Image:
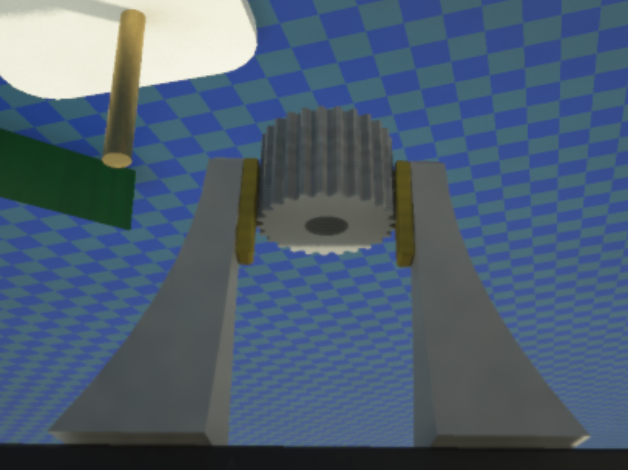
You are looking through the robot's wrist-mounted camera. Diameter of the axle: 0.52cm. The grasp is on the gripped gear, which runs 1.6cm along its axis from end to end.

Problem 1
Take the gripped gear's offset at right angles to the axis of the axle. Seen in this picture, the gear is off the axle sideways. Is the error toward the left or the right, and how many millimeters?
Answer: Toward the right, 36.5 mm

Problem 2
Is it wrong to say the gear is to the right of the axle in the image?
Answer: No

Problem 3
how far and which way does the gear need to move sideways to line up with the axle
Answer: 36.5 mm left

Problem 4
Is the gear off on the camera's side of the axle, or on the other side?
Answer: the camera's side

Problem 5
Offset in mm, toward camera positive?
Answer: 16.2 mm

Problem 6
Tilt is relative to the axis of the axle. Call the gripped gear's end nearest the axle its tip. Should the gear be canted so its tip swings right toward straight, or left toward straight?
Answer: Left
